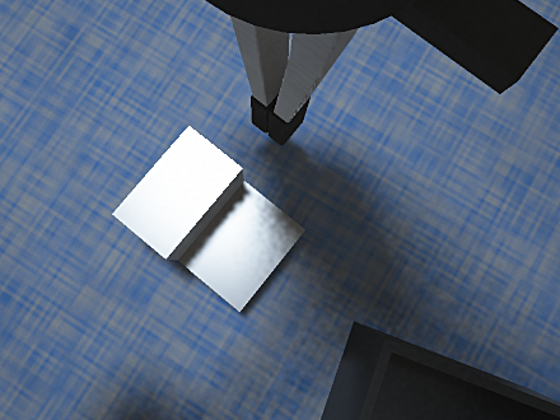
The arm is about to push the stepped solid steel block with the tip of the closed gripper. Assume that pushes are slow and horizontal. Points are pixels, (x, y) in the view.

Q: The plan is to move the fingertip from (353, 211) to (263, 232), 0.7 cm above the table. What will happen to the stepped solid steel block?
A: It slides, and turns clockwise by about 25° (seen from above).
